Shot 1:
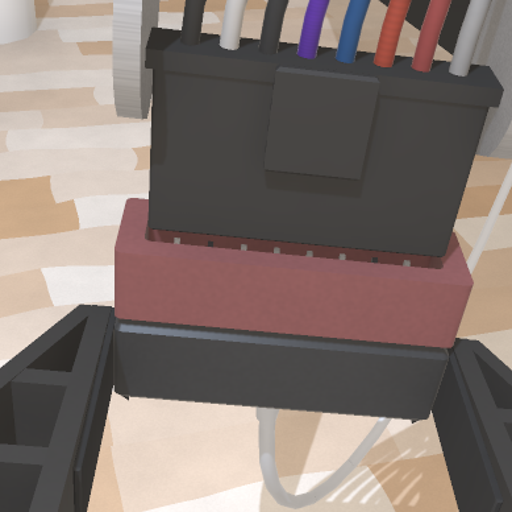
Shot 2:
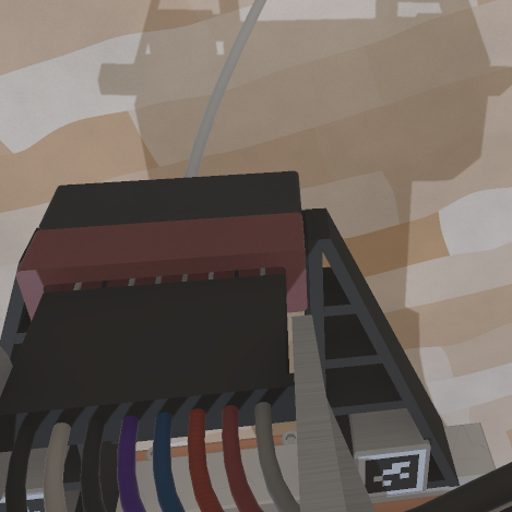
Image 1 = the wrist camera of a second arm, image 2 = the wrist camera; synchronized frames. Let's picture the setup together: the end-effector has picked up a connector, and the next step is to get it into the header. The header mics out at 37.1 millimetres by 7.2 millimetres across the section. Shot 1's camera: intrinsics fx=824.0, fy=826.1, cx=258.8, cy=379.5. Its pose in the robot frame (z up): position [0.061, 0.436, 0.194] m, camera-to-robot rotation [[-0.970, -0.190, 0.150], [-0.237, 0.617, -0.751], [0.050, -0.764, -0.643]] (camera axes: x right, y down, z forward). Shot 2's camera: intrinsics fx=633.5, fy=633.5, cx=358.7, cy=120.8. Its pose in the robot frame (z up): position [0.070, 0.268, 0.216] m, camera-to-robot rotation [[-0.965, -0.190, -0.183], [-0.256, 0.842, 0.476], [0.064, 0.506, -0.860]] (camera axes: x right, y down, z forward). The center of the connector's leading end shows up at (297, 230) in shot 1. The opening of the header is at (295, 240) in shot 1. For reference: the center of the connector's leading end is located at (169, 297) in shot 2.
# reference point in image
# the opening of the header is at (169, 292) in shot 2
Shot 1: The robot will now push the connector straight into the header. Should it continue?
Yes. It's lined up and straight, so guide it straight in.
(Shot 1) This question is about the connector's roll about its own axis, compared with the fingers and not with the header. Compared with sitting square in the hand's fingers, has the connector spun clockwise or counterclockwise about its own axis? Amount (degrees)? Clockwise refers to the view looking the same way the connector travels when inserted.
0°
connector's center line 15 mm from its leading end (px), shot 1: (316, 113)
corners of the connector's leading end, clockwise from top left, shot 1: (152, 203), (436, 231), (445, 259), (147, 230)
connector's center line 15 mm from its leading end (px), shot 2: (154, 377)
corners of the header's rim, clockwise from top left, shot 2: (41, 285), (285, 266), (287, 298), (52, 318)
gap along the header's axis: 1.2 mm
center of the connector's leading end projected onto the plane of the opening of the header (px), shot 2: (170, 291)
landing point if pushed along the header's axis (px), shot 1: (296, 239)
